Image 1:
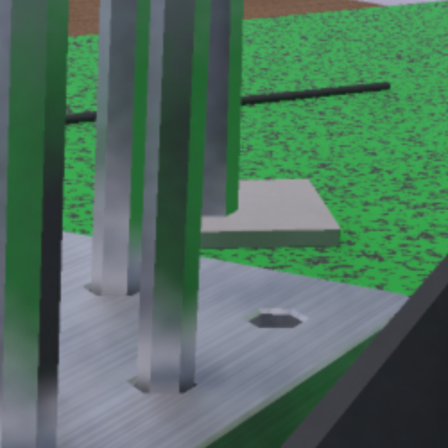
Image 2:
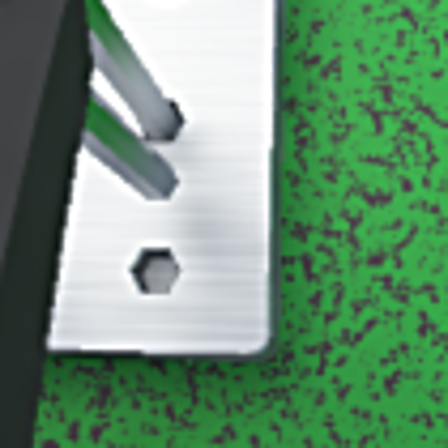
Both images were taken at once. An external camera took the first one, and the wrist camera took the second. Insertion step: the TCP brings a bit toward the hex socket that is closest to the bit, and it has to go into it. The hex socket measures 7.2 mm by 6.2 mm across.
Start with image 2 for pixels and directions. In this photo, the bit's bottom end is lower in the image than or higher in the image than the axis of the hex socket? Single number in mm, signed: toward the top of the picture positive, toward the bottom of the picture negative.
+11.2
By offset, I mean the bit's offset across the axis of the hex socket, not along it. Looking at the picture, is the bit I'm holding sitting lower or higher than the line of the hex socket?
higher
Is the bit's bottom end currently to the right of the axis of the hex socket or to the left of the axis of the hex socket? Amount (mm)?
2.6 mm right
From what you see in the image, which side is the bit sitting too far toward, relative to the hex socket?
The right
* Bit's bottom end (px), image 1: (213, 212)
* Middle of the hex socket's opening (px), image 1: (275, 318)
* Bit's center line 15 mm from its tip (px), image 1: (215, 100)
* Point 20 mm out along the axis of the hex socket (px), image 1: (283, 166)
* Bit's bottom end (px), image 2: (159, 182)
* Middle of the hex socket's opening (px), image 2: (154, 270)
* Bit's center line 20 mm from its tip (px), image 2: (123, 150)
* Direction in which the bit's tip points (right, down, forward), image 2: [0.08, 0.34, 0.94]
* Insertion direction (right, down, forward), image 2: [0.04, 0.34, 0.94]
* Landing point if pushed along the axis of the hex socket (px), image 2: (173, 198)
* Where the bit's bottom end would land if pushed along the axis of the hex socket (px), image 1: (209, 297)
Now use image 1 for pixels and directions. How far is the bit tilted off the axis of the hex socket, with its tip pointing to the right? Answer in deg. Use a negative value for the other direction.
+1
